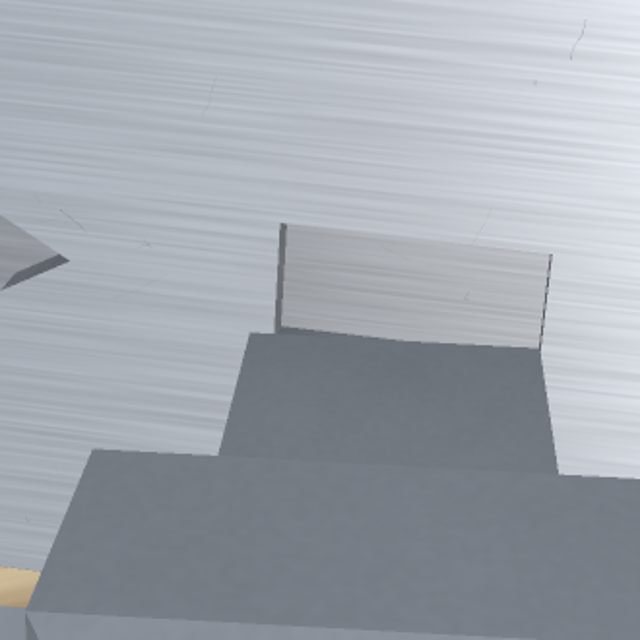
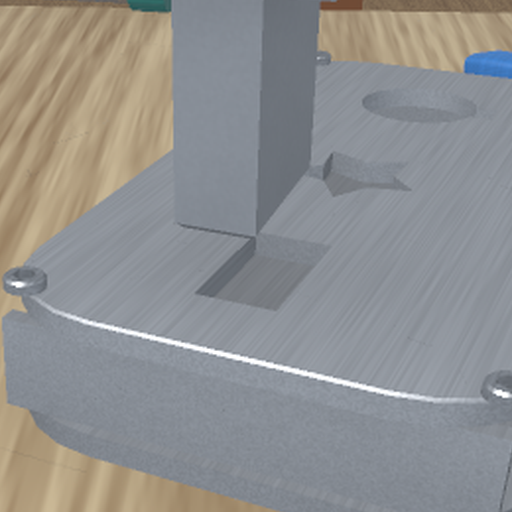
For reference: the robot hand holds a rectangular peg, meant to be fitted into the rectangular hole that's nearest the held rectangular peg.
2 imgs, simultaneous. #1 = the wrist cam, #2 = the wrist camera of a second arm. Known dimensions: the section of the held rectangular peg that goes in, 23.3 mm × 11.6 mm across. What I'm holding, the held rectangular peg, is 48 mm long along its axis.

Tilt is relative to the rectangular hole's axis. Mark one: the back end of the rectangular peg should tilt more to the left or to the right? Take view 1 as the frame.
left
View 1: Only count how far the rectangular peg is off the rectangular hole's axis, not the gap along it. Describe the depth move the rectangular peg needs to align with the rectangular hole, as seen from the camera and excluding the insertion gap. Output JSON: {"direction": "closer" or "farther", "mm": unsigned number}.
{"direction": "closer", "mm": 3.9}
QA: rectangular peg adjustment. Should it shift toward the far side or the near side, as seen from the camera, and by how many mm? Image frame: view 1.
Near side, 3.9 mm
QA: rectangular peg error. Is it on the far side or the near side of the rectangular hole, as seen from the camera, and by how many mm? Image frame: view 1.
Far side, 3.9 mm
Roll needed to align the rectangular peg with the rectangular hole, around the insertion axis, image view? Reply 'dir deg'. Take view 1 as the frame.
cw 2
